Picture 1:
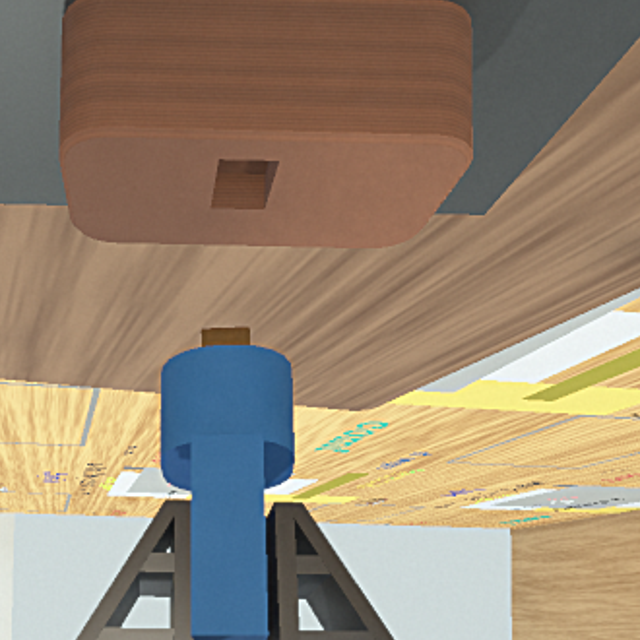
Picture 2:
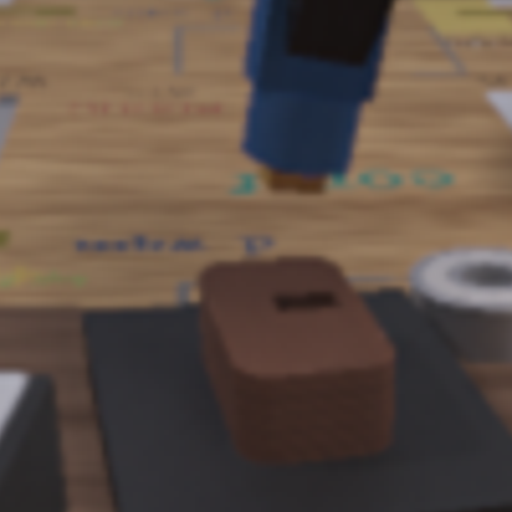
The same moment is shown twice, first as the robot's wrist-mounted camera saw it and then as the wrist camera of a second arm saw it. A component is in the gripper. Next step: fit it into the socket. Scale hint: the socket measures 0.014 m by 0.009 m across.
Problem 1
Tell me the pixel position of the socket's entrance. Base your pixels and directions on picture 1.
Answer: [243, 185]
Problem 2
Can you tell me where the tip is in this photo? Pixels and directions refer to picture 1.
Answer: [225, 347]
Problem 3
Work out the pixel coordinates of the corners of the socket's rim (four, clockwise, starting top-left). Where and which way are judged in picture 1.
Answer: [218, 159], [279, 160], [264, 209], [210, 208]
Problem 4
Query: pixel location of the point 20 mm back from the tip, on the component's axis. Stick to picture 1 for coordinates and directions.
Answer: [227, 465]
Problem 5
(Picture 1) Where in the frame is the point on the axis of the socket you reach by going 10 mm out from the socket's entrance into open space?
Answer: [242, 248]
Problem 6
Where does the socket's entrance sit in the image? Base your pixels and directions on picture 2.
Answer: [306, 301]
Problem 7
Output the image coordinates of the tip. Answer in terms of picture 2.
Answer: [290, 187]
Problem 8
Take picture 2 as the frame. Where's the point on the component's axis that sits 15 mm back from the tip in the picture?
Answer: [303, 116]
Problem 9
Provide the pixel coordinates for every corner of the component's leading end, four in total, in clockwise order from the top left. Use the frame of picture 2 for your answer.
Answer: [259, 179], [311, 185], [321, 195], [269, 190]
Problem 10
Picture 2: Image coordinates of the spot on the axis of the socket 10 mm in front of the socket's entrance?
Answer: [306, 257]
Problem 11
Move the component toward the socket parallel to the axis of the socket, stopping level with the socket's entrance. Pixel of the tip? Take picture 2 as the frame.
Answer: [292, 298]
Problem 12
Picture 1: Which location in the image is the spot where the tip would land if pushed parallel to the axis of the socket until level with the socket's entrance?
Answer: [227, 195]
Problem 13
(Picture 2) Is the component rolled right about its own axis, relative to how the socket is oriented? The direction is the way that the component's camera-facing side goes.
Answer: Yes
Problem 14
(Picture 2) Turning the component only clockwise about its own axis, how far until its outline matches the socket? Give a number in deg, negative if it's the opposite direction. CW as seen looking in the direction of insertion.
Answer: 6.4
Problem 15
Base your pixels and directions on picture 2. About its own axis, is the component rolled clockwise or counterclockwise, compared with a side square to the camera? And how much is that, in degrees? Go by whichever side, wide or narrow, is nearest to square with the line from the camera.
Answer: Hard to tell from this view: somewhere between 4.0° counterclockwise and 45.0° counterclockwise. I'd look again from closer, or from another side.
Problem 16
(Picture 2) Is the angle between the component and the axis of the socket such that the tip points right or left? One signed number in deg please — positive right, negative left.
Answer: -10.8
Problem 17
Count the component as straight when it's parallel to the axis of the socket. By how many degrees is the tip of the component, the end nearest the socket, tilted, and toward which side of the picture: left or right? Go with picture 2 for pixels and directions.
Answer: 10.8° to the left
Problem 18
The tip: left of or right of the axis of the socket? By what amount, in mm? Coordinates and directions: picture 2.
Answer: 3.2 mm left
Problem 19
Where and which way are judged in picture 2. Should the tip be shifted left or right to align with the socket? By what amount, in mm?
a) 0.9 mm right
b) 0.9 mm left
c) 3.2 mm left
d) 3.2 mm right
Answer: d
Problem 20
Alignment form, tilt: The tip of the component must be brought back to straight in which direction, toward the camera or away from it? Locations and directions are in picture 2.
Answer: The tip must be brought back 2.3° away from the camera.
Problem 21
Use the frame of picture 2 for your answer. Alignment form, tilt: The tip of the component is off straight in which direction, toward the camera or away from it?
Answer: The tip is off straight by 2.3° toward the camera.
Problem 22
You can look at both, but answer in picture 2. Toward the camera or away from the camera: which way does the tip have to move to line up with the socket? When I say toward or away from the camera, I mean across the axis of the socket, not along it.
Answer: Toward
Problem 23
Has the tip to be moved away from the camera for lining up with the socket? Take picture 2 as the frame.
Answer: No
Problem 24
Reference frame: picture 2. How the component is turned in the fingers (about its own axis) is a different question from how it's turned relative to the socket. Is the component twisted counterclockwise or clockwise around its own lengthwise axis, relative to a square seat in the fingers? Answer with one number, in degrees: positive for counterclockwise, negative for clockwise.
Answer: 6.4
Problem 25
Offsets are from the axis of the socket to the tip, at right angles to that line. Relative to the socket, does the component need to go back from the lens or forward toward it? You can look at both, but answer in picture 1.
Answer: Forward toward the lens, 2.5 mm.
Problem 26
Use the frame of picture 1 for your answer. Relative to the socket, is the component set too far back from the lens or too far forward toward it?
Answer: Too far back from the lens, 2.5 mm.
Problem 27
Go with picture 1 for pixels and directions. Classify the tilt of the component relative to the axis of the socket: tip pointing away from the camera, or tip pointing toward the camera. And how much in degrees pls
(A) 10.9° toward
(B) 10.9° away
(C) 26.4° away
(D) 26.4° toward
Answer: B
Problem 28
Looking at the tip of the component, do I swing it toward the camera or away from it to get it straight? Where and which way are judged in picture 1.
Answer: Toward
